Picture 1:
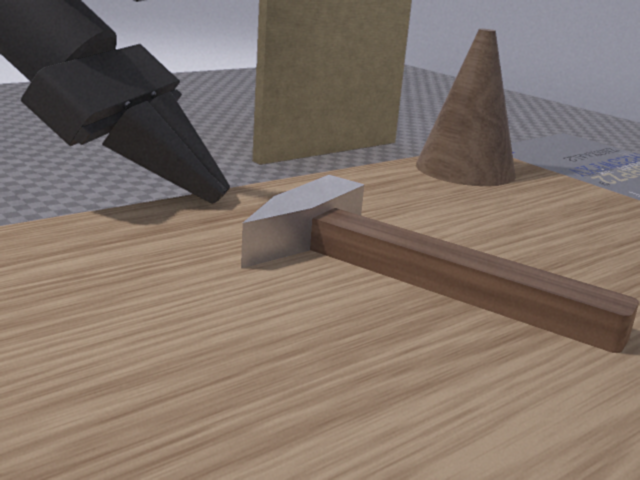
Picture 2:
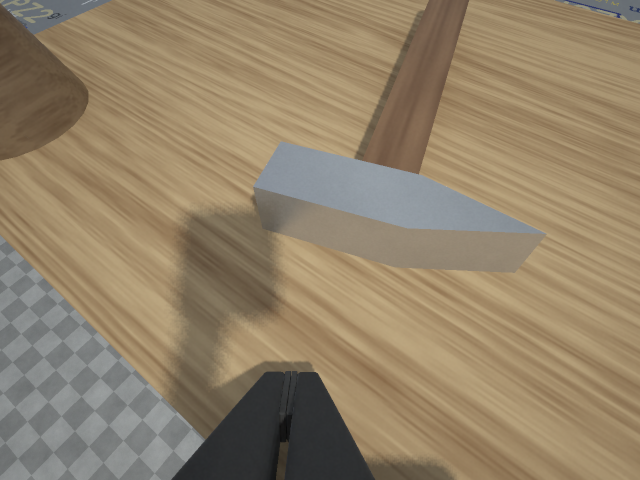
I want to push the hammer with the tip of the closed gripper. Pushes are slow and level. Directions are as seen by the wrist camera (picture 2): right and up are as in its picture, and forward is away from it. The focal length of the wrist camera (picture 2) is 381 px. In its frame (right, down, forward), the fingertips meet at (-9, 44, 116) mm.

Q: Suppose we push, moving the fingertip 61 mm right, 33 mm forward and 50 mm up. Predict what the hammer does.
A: It slides, and turns counterclockwise by about 20° (seen from above).
